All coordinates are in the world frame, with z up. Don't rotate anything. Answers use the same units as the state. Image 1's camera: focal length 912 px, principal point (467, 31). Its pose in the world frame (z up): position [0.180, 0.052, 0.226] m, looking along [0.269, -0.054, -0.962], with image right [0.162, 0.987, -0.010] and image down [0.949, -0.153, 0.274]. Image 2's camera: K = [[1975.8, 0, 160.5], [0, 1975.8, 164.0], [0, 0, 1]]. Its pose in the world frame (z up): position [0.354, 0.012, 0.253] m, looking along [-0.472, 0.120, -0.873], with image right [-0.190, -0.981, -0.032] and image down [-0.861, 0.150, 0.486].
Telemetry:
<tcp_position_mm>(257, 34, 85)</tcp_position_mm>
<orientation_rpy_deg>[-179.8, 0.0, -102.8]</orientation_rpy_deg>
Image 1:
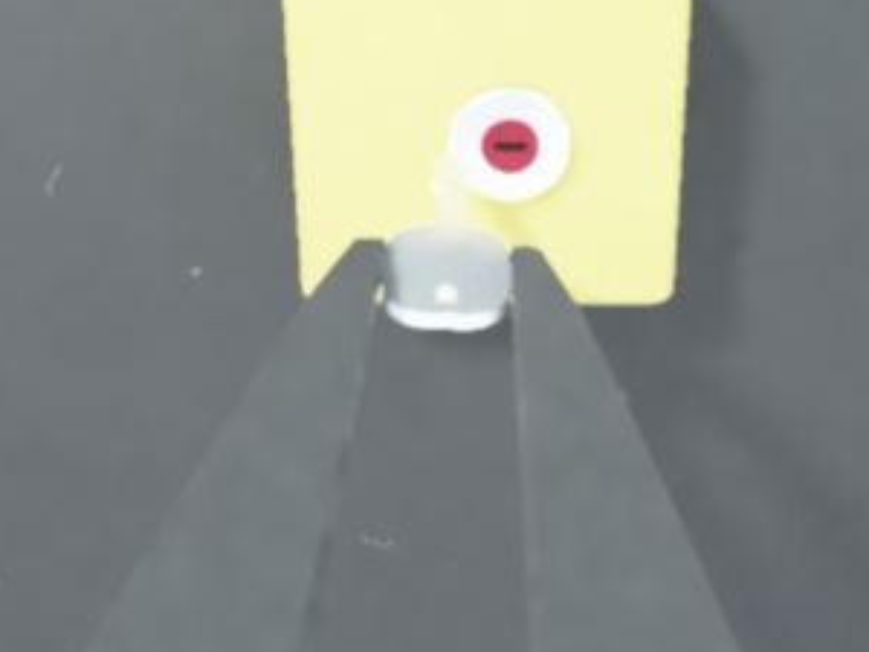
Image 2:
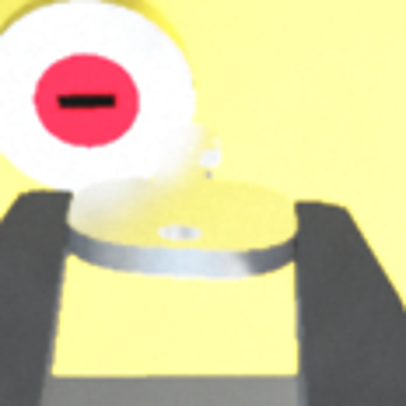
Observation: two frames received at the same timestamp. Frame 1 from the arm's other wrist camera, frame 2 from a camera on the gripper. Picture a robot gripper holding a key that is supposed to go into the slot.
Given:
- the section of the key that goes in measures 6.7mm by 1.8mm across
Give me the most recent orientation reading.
[-179.8, 0.0, -102.8]
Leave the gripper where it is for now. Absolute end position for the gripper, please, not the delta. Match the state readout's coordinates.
(257, 34, 85)
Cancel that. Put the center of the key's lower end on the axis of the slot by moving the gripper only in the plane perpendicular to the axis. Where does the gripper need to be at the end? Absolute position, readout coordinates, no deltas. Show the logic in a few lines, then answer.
Now at (257, 34, 85)
Move by (2, 12, 0)
x: 257 + 2 = 259
y: 34 + 12 = 46
z: 85 + 0 = 85
=> (259, 46, 85)
